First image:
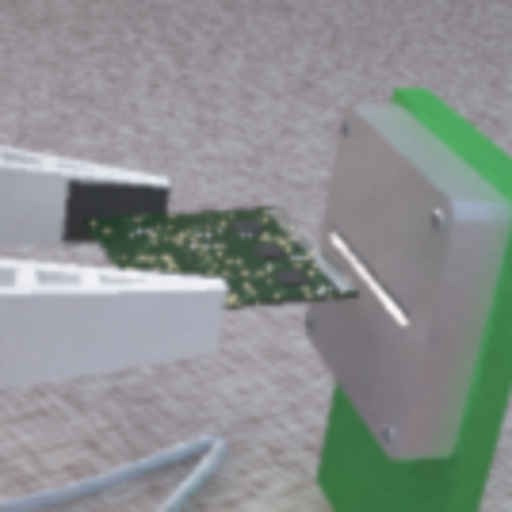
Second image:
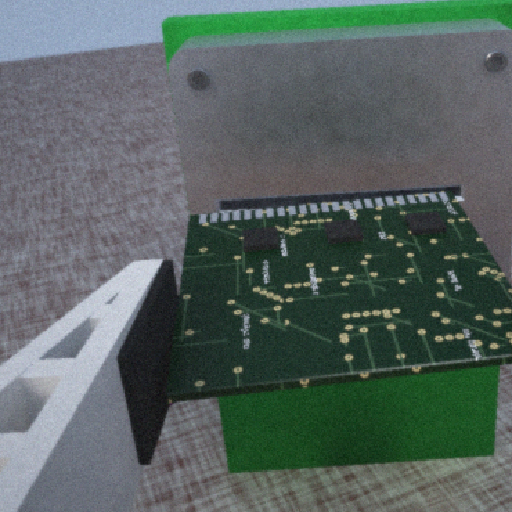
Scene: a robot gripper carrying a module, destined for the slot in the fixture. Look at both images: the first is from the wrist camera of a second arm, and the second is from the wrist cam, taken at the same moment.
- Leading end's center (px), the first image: (316,249)
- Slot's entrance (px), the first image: (366,270)
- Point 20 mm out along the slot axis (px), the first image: (286,270)
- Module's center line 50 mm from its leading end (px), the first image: (113,265)
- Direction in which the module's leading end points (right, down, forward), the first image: [0.95, -0.11, 0.30]
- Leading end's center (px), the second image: (322,206)
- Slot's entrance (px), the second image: (340,199)
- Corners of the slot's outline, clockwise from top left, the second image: (218,202), (461,187), (461,197), (219,212)
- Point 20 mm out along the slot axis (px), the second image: (345,242)
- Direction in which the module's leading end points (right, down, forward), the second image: [-0.12, -0.48, 0.87]
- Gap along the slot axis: 12 mm
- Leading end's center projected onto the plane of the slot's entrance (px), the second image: (320,183)
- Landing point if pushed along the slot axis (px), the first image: (363,249)
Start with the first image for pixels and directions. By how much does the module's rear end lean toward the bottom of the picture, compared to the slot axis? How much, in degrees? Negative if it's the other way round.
4
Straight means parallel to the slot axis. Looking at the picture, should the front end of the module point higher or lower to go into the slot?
lower
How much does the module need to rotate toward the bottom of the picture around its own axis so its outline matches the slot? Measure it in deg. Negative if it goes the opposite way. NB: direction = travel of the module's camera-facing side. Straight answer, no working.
0
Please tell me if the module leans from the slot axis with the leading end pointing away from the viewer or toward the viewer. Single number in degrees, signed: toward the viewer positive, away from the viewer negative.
-3
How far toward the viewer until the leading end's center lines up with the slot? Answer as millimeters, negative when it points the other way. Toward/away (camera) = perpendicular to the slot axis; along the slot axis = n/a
2
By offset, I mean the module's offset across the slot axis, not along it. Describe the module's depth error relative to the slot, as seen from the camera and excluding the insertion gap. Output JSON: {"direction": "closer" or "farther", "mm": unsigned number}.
{"direction": "farther", "mm": 2}
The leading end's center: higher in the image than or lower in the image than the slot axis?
Higher
